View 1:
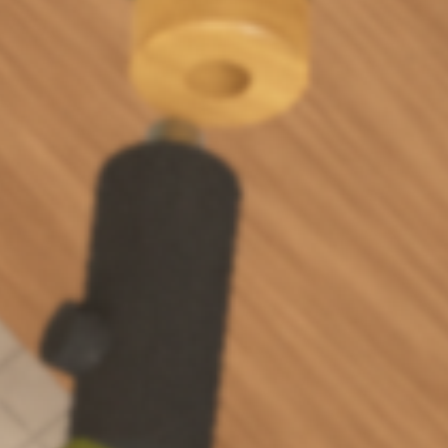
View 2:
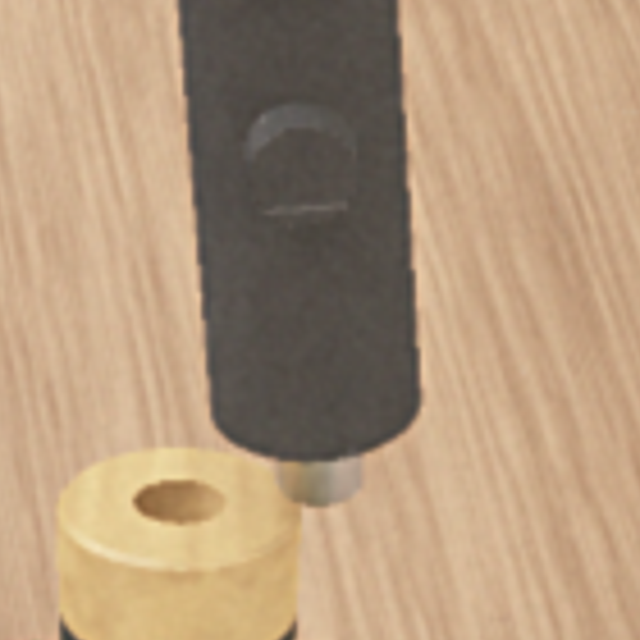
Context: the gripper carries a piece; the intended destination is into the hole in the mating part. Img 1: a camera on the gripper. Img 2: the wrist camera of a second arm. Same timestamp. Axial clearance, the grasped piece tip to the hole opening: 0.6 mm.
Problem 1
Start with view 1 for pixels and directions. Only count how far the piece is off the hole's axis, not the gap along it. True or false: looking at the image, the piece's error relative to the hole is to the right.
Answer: False

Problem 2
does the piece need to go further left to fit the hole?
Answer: no

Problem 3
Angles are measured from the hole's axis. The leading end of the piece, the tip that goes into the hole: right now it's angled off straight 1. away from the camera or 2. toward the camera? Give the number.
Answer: 1

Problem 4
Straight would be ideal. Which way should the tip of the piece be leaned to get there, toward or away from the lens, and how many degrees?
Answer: Toward the lens, 9°

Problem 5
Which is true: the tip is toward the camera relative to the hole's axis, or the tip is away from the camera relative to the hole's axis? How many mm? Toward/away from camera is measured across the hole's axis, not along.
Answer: Away, 8.2 mm

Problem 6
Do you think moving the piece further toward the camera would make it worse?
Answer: No

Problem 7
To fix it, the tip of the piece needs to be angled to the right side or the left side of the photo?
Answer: It needs to be angled to the left side.

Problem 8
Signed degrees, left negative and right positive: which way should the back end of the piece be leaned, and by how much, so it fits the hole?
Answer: +3°
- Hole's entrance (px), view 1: [218, 79]
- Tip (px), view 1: [174, 137]
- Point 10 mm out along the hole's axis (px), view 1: [213, 182]
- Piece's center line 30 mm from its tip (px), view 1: [142, 418]
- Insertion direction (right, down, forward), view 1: [0.06, -0.93, 0.37]
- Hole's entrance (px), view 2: [179, 501]
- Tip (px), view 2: [321, 482]
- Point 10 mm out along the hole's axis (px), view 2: [182, 353]
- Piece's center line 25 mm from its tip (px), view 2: [295, 116]
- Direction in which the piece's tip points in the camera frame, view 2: [0.09, 0.84, 0.53]
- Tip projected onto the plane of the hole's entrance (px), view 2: [320, 490]
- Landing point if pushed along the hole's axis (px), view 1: [175, 131]
